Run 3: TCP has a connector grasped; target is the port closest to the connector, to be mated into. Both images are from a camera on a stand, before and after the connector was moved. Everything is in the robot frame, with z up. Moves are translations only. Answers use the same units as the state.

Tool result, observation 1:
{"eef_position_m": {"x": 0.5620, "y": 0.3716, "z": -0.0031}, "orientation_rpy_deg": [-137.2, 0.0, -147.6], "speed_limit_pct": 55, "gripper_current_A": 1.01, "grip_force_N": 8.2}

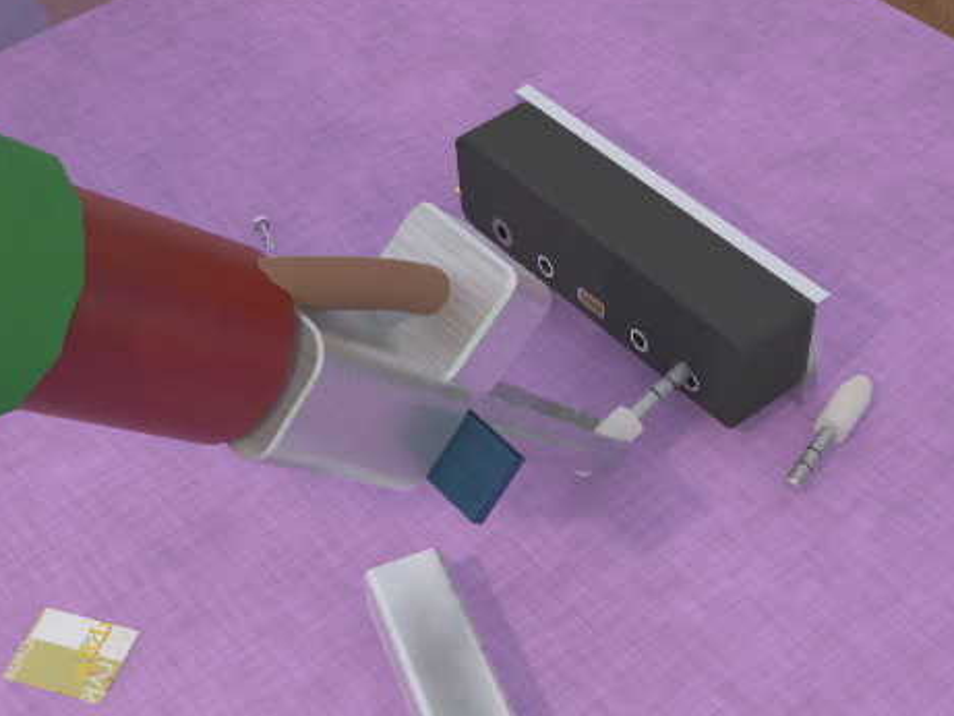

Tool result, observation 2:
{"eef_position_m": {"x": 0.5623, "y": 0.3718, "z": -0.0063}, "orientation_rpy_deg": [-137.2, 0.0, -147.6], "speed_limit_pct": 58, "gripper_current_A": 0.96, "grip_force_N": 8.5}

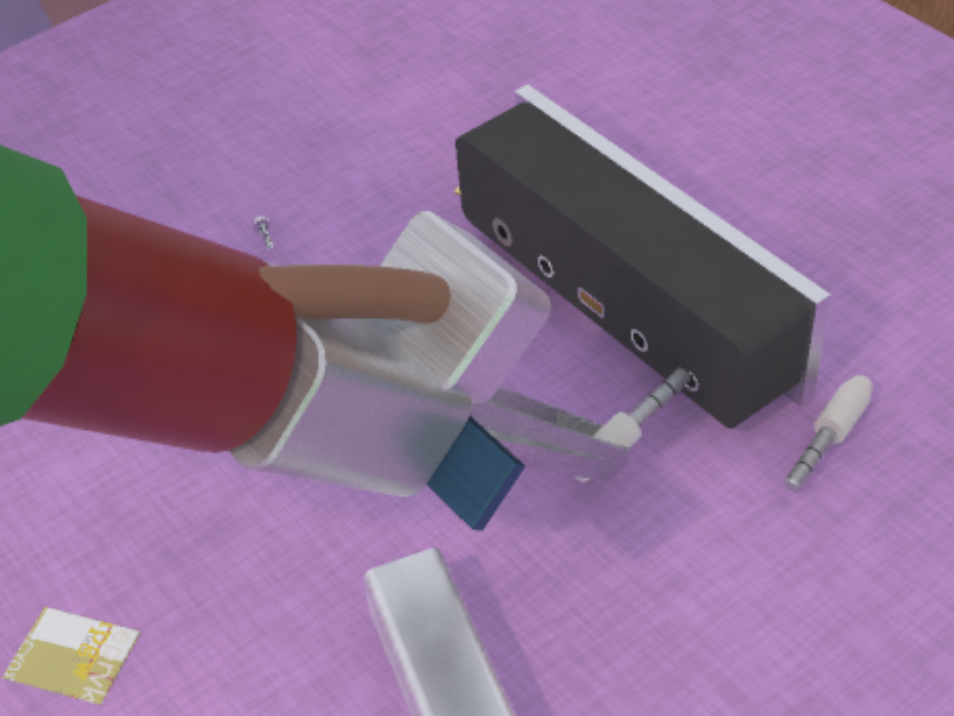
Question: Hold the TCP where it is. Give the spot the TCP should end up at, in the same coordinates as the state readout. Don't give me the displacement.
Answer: {"x": 0.5623, "y": 0.3718, "z": -0.0063}
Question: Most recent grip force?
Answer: 8.5 N
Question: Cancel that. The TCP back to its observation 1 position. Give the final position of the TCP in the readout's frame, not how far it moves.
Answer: {"x": 0.5620, "y": 0.3716, "z": -0.0031}
